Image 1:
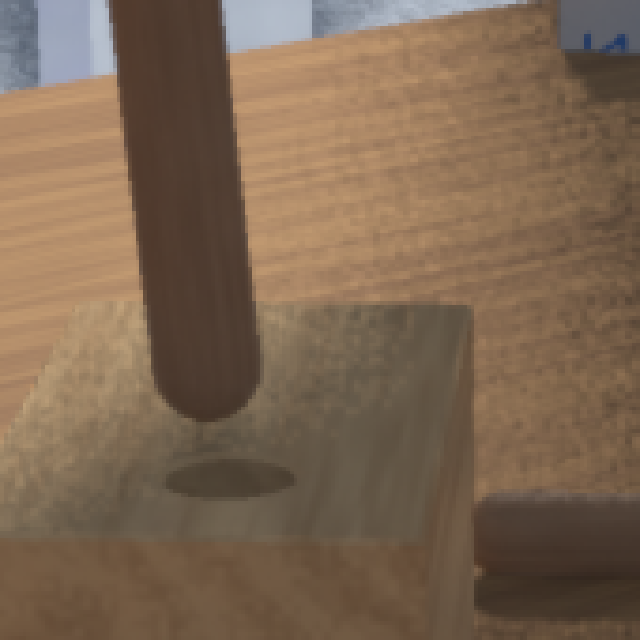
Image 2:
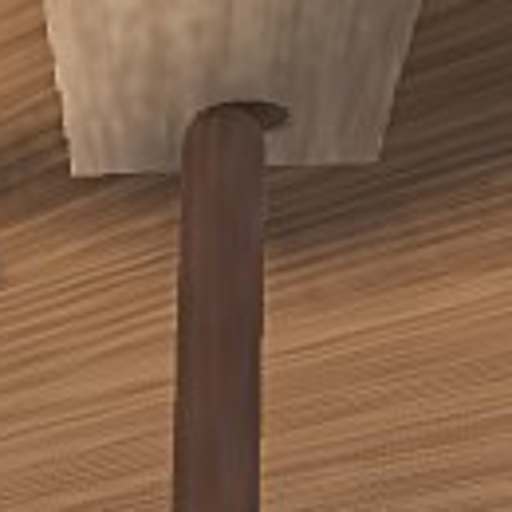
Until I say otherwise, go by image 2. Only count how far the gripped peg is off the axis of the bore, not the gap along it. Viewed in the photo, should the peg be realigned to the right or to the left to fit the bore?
Right

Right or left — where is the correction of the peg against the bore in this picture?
Right

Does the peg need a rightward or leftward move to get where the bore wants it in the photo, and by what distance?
Rightward, 1.5 mm

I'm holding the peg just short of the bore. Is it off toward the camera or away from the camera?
It's off toward the camera.

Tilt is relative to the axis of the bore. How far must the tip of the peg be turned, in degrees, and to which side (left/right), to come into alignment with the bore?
5 degrees, left

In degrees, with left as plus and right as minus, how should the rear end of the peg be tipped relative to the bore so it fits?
-5°

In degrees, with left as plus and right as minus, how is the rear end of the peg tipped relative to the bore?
+5°
